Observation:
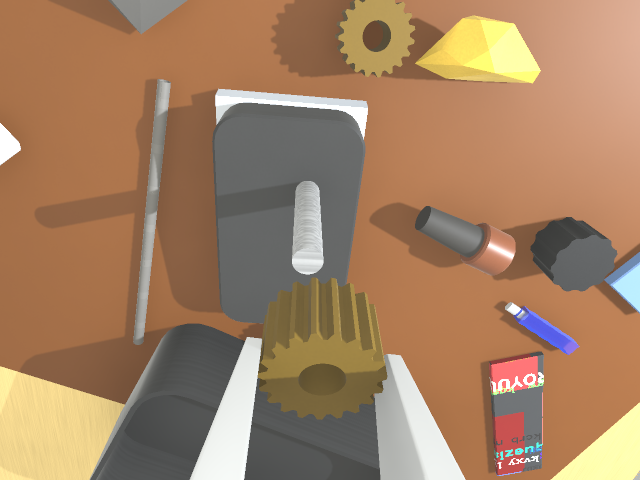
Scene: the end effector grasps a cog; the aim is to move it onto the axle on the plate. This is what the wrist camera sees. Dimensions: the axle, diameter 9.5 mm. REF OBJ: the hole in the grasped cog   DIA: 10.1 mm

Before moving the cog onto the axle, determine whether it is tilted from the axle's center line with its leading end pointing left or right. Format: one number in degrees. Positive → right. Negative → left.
1
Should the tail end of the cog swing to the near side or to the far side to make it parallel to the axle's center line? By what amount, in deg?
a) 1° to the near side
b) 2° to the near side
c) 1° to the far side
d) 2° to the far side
b
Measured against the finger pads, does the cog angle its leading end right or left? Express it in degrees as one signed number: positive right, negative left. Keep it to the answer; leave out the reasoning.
0
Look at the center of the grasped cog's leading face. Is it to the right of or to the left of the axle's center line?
right
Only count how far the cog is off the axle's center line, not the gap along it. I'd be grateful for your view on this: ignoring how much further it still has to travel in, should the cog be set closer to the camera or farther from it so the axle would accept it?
farther
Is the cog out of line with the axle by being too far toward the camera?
Yes
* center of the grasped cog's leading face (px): (321, 321)
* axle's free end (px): (307, 261)
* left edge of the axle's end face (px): (291, 261)
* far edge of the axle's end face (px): (308, 274)
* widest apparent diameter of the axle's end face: 31 px
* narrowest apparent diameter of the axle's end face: 26 px
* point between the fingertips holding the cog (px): (320, 360)
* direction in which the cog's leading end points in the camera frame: [-0.02, -0.55, 0.83]
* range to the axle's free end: 13.0 cm
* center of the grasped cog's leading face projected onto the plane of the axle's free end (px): (318, 258)
